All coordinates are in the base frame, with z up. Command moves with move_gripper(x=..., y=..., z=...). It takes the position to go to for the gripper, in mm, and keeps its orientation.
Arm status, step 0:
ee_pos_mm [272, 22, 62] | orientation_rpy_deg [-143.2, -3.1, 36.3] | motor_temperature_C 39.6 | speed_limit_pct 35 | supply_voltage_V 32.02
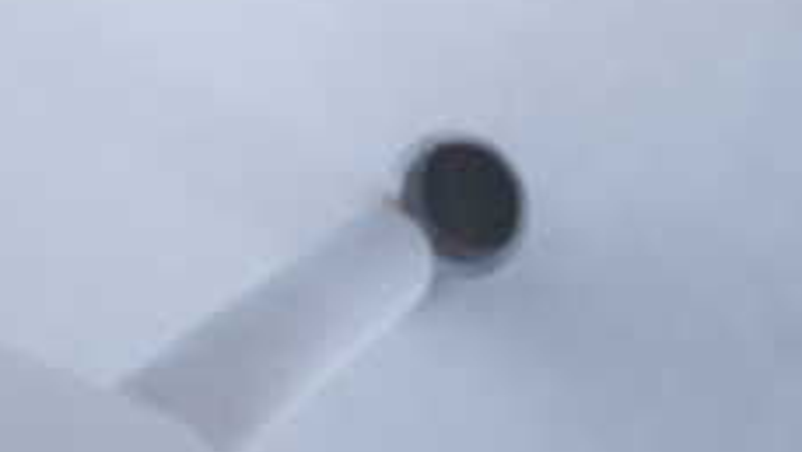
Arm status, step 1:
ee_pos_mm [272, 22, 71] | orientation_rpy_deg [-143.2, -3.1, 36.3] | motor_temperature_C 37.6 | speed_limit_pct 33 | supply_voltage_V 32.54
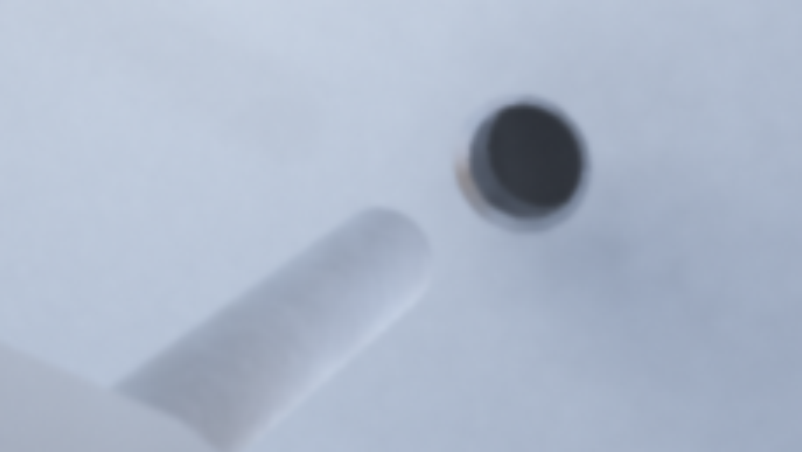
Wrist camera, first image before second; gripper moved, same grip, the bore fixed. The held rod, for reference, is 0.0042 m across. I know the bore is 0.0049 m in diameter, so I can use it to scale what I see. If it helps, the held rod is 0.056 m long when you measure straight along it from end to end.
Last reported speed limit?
33%

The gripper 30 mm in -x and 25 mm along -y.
move_gripper(x=242, y=-3, z=71)
